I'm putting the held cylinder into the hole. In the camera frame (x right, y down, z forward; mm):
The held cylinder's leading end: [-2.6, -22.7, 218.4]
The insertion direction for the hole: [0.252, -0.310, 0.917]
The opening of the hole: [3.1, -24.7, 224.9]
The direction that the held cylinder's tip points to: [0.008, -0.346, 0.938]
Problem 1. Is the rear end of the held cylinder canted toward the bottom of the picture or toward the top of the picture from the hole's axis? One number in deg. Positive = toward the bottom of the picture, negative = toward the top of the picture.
1.6

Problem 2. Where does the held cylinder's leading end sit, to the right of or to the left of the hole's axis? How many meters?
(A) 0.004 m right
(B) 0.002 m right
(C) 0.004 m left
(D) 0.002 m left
C

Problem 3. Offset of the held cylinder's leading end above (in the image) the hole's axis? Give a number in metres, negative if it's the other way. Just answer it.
0.000

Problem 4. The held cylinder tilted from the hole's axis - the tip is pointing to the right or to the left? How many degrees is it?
left, 14.1 deg
